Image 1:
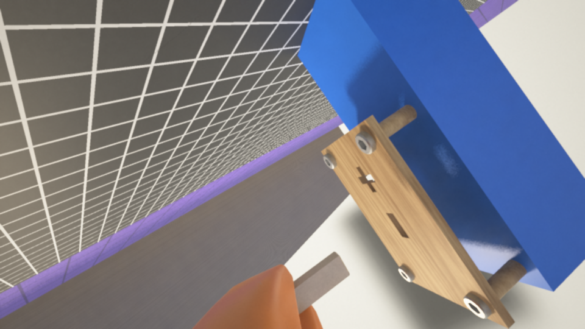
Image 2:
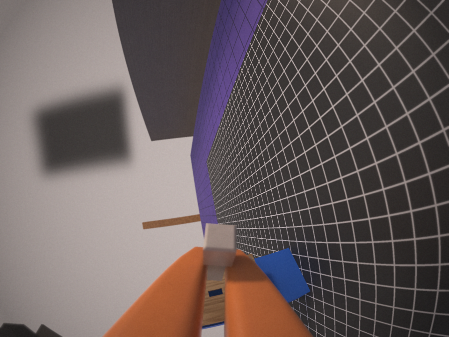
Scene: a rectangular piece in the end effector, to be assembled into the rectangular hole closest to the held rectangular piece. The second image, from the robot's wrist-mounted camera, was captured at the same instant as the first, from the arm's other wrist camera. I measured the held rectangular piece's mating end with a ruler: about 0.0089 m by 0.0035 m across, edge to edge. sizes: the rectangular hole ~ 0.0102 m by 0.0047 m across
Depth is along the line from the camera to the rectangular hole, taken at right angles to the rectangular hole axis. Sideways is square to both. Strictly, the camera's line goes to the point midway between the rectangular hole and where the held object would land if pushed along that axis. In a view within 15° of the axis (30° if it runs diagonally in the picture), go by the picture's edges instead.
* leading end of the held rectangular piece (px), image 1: [342, 262]
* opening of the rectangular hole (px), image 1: [397, 225]
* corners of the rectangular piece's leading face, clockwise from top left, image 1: [334, 250], [339, 255], [350, 274], [345, 269]
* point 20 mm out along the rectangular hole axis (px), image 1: [353, 261]
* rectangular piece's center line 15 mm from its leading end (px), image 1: [307, 289]
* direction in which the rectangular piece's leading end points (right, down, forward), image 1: [0.83, -0.53, 0.20]
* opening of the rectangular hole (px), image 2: [215, 292]
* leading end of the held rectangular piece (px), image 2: [214, 278]
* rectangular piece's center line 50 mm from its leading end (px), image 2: [220, 240]
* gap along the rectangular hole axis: 22.4 mm
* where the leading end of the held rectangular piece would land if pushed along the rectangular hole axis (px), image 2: [213, 286]
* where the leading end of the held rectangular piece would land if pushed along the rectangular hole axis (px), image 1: [390, 224]

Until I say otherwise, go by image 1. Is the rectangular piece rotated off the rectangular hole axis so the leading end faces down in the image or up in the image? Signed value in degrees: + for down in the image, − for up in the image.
1.2

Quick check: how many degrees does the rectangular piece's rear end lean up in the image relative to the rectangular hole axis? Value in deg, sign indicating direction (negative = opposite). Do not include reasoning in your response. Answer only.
1.2

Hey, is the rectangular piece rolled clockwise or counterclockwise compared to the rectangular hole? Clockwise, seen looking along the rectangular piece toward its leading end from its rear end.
clockwise

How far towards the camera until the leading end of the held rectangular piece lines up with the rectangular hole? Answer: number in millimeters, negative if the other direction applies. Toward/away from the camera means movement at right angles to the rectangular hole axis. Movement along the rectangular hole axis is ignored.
4.3

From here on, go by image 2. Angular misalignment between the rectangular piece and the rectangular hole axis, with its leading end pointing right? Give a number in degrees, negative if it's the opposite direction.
-1.0
